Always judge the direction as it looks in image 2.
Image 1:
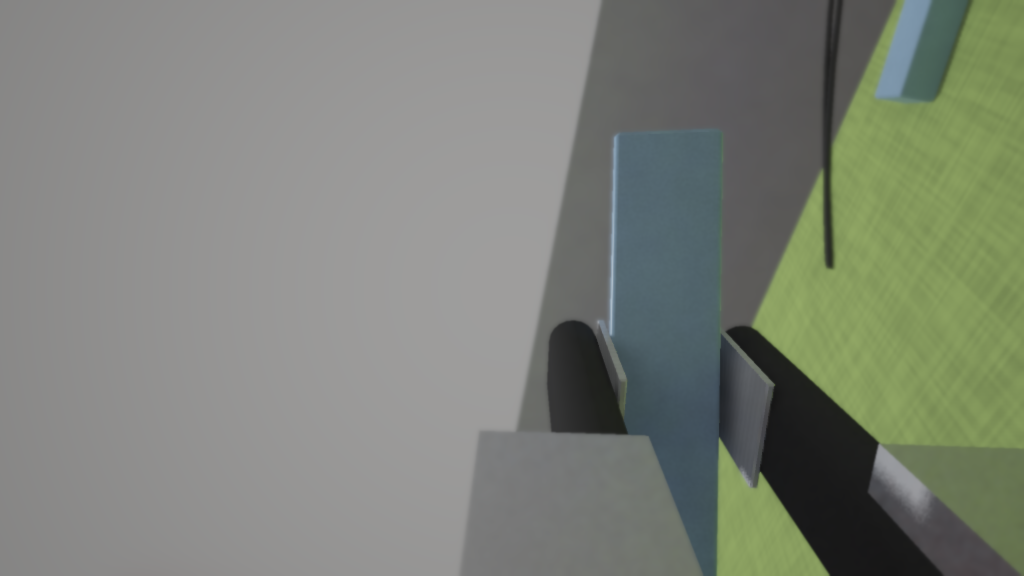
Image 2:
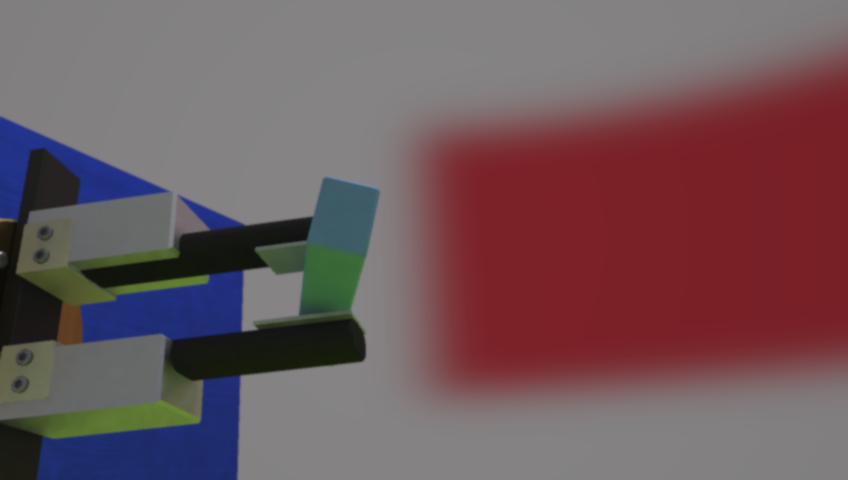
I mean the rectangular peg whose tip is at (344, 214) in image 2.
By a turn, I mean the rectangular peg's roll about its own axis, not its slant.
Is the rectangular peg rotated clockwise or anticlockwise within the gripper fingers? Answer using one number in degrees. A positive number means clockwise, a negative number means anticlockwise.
13.2
